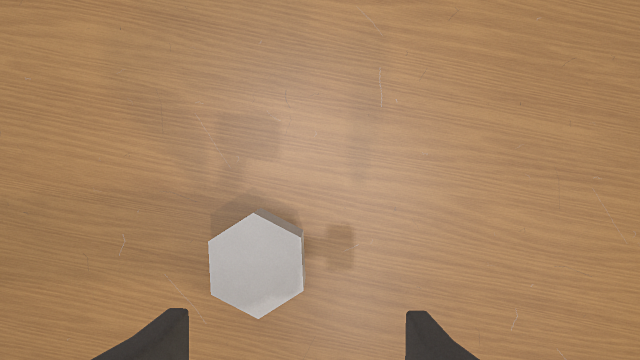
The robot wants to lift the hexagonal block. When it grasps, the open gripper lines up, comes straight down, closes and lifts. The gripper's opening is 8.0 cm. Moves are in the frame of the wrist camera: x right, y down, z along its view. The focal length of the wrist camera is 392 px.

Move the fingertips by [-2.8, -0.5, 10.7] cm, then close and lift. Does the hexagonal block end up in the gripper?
Yes

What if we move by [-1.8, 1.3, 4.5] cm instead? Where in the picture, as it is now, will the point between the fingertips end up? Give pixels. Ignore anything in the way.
[264, 329]

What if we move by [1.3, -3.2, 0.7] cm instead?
[331, 249]
